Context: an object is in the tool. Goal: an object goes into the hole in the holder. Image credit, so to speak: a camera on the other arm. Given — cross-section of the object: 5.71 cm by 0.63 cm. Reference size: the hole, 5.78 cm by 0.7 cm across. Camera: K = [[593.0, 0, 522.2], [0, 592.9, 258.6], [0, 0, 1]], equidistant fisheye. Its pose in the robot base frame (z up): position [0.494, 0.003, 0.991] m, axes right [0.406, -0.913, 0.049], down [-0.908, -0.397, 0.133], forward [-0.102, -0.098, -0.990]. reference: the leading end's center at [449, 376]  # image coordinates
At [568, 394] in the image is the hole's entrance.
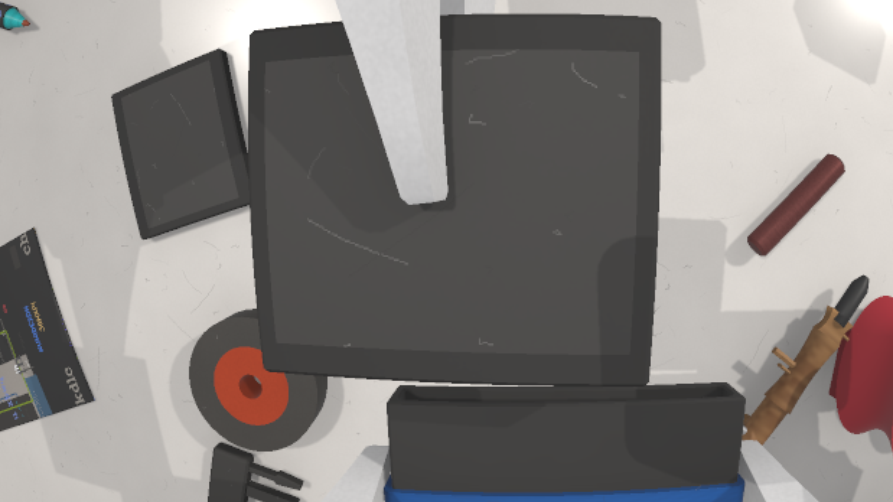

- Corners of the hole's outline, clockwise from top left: [405, 387], [721, 384], [734, 395], [397, 399]
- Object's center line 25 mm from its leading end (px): [445, 203]
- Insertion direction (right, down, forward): [0.00, 1.00, 0.08]
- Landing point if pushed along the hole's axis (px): [450, 425]
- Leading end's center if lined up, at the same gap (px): [568, 352]

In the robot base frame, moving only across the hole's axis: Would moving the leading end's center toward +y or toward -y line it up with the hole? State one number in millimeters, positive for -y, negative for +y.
17.9

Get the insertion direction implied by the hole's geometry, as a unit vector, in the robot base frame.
[-0.91, -0.40, 0.06]

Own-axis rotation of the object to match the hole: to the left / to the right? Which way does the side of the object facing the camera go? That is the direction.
Right

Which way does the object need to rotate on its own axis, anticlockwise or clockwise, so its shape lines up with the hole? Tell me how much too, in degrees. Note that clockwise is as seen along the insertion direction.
2° anticlockwise

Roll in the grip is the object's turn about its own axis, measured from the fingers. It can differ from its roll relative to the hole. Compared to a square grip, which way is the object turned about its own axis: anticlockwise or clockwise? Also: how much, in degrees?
16° anticlockwise

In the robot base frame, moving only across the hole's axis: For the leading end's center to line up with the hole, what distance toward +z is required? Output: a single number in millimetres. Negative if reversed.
-14.4

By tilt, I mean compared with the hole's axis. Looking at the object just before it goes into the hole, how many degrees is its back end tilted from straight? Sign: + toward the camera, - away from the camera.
+6°

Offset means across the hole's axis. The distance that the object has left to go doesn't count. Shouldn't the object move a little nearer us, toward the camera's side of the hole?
No

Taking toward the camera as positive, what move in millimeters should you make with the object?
-15.1 mm
